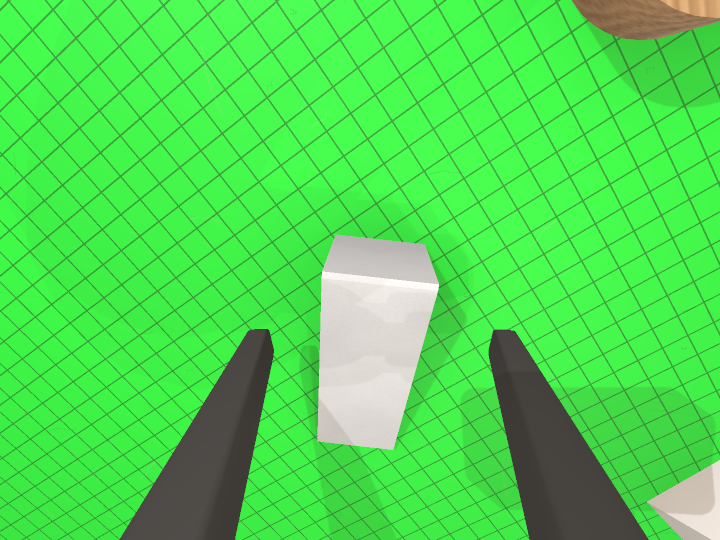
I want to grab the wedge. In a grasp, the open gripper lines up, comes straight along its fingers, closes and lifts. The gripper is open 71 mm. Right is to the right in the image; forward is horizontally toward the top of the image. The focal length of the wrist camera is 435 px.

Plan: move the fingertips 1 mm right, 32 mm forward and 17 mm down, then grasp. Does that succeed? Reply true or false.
true

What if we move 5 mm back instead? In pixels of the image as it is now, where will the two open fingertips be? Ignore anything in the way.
[272, 354] and [489, 355]

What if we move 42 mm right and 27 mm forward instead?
[402, 264] and [642, 263]

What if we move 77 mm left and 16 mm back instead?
[53, 376] and [255, 377]

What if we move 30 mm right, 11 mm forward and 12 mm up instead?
[361, 329] and [611, 330]

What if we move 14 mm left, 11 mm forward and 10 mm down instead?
[234, 297] and [442, 297]

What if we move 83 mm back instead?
[285, 527] and [469, 532]

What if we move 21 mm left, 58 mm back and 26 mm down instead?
[246, 430] and [411, 432]
